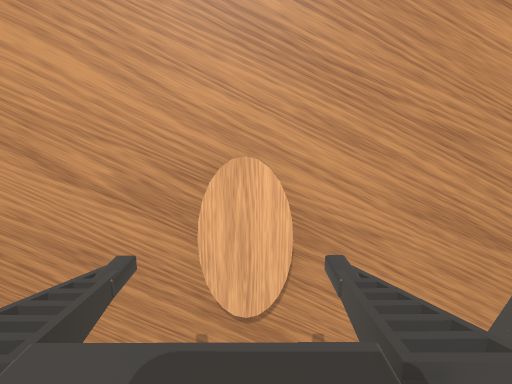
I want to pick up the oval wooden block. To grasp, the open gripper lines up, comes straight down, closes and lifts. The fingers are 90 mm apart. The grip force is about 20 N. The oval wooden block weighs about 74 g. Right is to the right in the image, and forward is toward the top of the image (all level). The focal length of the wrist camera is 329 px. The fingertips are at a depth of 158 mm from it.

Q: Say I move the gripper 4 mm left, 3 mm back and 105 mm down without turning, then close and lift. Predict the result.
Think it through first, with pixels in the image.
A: Open fingertips: (177, 213) and (291, 213)
Their height above the table: 19 mm
Way in: clear.
Between the pads: nothing. They close 4 mm short of it.
Answer: The fingers miss it, and close on air.

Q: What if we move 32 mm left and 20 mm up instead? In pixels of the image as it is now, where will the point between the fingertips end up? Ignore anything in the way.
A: (152, 282)

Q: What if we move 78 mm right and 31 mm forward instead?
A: (397, 198)

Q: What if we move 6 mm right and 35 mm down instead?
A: (244, 238)

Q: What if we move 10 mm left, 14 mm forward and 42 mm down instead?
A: (217, 213)

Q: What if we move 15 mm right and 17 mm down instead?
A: (261, 249)

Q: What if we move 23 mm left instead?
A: (181, 263)

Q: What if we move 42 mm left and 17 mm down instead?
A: (153, 250)
